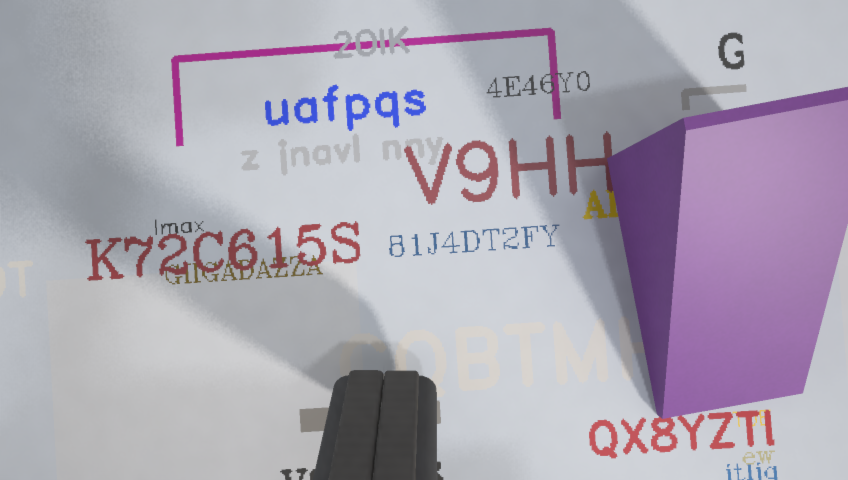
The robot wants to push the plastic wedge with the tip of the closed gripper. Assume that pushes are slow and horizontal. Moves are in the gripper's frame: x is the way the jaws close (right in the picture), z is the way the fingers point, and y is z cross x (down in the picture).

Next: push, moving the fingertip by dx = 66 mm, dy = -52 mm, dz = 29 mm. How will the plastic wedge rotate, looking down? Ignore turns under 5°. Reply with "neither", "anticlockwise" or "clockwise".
clockwise
